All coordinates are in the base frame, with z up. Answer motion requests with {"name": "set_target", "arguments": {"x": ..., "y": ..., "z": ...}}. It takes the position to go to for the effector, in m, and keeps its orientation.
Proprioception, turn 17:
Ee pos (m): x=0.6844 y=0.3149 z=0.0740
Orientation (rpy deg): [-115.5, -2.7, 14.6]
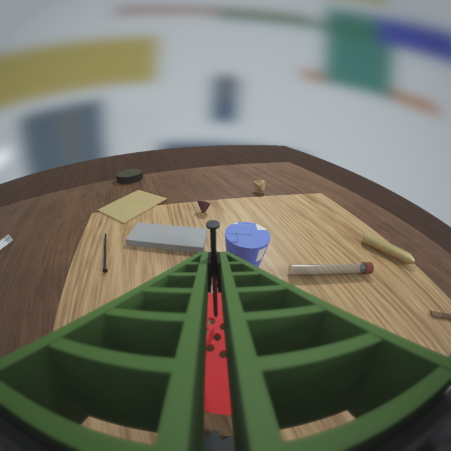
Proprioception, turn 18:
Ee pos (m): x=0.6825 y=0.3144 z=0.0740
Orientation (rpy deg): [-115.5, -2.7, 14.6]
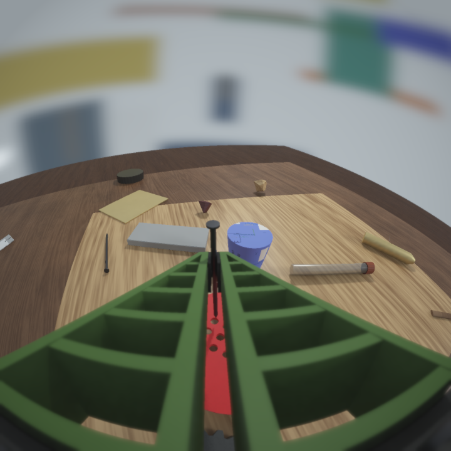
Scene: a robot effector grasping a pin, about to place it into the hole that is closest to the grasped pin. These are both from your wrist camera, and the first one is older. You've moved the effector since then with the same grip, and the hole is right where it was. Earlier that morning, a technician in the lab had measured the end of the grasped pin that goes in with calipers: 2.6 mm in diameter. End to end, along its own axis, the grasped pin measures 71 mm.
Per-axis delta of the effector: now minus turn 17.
x=-0.0019 y=-0.0005 z=0.0000
